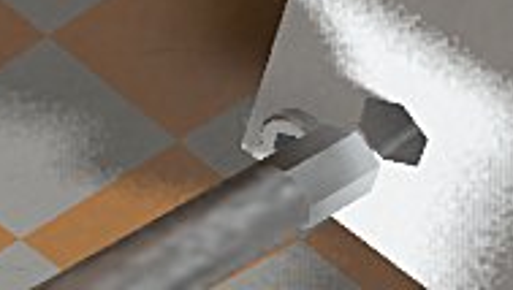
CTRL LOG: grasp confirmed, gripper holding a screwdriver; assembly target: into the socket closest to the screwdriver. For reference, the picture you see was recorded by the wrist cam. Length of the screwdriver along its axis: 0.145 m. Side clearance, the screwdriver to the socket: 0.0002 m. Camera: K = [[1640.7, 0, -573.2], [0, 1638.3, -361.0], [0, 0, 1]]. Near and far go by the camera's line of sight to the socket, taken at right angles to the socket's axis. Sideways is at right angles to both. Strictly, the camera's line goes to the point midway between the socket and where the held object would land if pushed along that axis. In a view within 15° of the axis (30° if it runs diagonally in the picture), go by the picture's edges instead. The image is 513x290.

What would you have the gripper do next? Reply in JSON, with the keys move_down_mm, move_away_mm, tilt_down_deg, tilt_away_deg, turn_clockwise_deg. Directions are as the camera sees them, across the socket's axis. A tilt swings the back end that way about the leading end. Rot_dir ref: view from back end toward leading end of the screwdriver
{"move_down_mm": 0.0, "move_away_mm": -0.1, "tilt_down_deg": 0, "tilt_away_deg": 0, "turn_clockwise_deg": 0}
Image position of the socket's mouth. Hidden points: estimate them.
(392, 131)
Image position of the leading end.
(350, 155)
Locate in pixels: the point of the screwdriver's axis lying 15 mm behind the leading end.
(236, 221)
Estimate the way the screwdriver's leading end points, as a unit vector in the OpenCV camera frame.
[0.88, -0.24, 0.42]
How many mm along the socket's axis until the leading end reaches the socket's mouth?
6 mm
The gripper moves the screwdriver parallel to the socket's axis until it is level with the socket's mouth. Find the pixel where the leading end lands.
(391, 132)
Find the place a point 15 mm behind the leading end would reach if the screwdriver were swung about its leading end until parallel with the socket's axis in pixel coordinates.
(236, 221)
